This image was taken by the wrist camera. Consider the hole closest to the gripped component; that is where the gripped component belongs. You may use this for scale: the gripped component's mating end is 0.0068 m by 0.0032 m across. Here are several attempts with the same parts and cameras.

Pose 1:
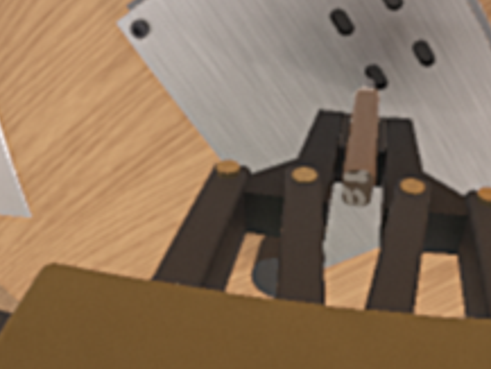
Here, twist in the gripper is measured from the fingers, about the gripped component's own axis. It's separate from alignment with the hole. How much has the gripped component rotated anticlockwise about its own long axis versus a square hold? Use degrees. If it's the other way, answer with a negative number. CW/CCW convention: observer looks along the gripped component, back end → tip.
0
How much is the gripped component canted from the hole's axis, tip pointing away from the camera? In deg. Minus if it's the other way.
0
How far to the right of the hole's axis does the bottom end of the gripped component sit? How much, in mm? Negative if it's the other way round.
-2.0
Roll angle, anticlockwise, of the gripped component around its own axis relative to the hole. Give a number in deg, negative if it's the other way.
-35
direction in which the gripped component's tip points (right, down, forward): [0.08, -0.52, 0.85]

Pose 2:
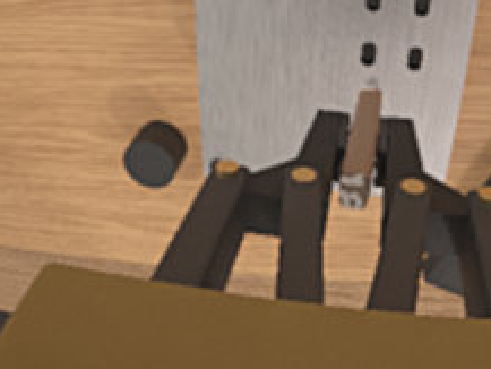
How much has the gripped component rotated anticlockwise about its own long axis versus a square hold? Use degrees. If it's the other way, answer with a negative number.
0
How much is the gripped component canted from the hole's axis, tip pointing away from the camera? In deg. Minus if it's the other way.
-2
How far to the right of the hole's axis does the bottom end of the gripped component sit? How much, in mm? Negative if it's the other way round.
2.2
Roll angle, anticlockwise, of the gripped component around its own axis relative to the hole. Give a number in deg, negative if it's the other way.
0
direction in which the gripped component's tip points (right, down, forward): [0.13, -0.54, 0.83]

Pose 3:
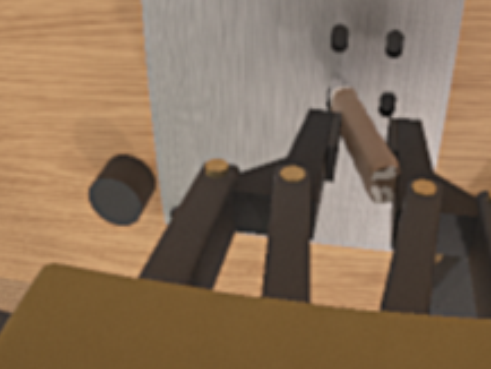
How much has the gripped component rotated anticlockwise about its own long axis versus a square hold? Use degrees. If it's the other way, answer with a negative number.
0
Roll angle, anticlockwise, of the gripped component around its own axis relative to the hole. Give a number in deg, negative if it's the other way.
0
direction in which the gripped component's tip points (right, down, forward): [-0.23, -0.51, 0.83]
